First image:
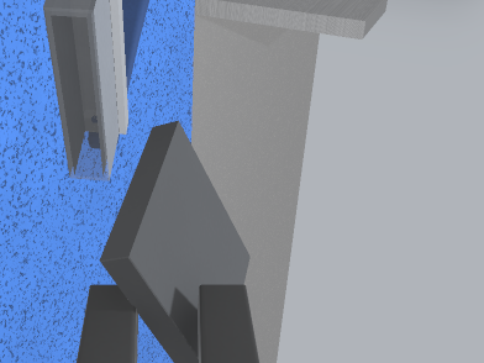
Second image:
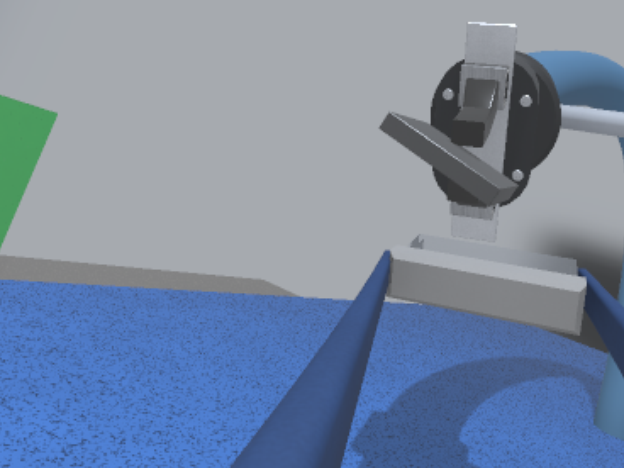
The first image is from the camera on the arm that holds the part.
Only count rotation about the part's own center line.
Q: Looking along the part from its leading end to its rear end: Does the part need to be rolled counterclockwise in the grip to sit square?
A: yes

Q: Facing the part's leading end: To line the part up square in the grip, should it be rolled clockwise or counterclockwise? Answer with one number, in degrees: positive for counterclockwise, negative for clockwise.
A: 26
